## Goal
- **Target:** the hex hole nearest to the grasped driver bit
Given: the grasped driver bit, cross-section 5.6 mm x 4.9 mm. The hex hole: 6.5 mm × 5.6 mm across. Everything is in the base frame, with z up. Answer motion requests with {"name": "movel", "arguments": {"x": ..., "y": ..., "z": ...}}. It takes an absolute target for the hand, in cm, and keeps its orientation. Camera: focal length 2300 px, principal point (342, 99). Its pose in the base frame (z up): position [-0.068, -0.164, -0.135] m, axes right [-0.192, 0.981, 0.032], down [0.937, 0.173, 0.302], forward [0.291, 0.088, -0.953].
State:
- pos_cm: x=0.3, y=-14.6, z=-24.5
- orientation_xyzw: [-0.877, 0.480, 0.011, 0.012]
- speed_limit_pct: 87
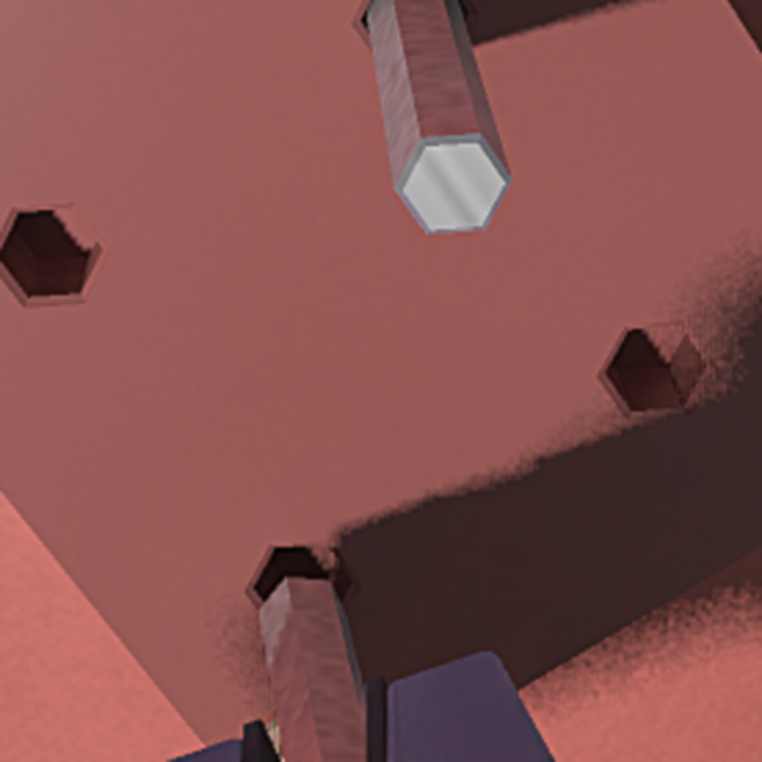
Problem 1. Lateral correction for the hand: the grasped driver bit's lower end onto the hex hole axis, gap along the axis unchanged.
{"name": "movel", "arguments": {"x": 0.3, "y": -14.6, "z": -24.5}}

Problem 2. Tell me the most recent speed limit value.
87%
